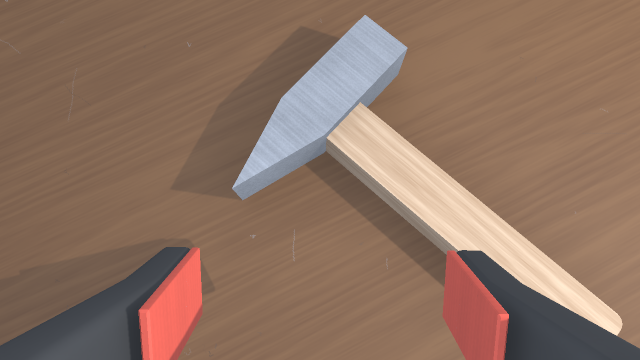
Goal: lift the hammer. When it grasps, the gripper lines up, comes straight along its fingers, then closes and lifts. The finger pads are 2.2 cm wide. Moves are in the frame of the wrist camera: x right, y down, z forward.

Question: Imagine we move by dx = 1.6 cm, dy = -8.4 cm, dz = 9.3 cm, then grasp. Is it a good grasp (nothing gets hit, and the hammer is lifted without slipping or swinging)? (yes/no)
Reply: yes

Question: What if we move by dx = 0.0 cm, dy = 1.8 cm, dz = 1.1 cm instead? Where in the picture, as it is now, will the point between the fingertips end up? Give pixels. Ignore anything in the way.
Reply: [322, 330]
